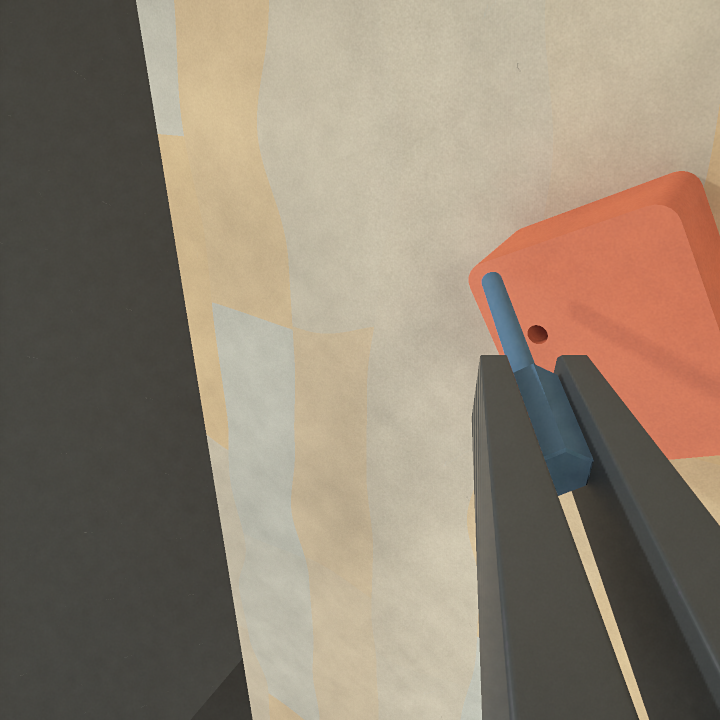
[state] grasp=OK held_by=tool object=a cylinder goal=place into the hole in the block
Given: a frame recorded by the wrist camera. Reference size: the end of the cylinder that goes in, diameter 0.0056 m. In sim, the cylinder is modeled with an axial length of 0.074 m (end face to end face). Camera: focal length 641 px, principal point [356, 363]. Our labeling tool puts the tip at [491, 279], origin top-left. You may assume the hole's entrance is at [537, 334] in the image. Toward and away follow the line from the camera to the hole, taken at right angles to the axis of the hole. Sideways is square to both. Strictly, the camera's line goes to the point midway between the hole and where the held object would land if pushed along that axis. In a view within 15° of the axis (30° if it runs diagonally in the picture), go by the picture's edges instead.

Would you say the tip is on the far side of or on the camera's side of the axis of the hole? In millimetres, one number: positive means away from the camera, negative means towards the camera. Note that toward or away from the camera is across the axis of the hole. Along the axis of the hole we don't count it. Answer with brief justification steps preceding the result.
Tip at [491, 279], hole at [537, 334]
Gap along the axis ≈ 9.7 mm
Pushed straight in, it lands at [504, 267]
Its miss has a component of 29.1 px towards the camera
Scale that way ≈ 3.1 px/mm
Offset = 29.1 / 3.1 = 9.4 mm
=> -9.4
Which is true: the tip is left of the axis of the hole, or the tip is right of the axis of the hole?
Left
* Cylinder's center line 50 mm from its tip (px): [531, 393]
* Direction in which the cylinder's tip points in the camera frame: [0.00, -0.59, 0.81]
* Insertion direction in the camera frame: [0.53, -0.45, 0.72]
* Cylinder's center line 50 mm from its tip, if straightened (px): [403, 361]
